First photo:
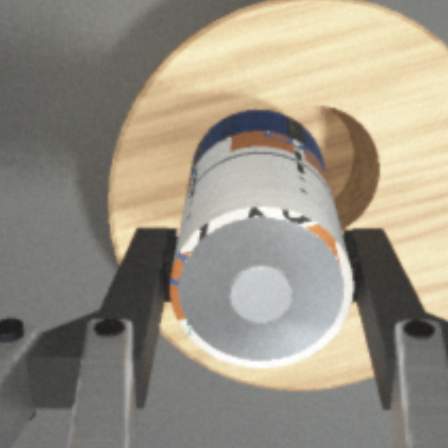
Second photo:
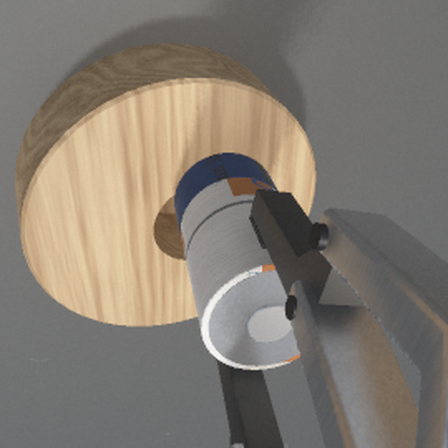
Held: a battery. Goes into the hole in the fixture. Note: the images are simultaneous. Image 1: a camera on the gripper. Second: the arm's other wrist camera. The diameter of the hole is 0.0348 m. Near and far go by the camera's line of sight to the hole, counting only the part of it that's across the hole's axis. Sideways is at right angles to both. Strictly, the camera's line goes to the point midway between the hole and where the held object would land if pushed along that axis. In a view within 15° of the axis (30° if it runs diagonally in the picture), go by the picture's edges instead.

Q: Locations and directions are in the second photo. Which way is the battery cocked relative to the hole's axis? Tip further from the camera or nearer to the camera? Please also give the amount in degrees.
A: further, 12.2°
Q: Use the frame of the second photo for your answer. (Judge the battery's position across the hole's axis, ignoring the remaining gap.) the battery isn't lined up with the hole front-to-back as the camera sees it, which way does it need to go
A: back, away from the camera
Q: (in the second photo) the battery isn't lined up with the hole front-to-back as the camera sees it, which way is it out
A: forward, toward the camera
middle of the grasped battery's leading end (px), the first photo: [258, 173]
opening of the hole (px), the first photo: [314, 172]
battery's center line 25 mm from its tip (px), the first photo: [259, 213]
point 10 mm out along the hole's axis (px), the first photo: [322, 179]
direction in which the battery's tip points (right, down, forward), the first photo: [0.00, -0.44, 0.90]
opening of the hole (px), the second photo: [201, 222]
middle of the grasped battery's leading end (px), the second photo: [224, 198]
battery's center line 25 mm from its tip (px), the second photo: [240, 240]
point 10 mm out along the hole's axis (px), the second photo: [210, 241]
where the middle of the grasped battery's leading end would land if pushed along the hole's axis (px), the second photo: [216, 184]
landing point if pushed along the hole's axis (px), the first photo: [254, 168]
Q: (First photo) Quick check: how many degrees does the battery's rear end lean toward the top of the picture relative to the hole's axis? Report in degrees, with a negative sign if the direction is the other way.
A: -11.5
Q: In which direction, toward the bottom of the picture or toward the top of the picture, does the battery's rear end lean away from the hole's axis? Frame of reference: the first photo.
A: down
